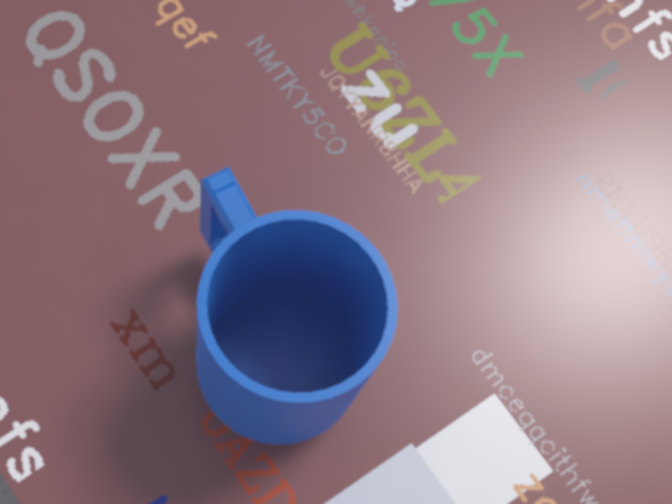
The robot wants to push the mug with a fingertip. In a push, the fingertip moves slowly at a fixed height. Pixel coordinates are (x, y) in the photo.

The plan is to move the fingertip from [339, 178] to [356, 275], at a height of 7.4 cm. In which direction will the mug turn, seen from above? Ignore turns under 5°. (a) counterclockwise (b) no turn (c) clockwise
c

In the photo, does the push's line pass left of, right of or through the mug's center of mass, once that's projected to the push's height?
Right of it

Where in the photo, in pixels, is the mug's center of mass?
[278, 327]
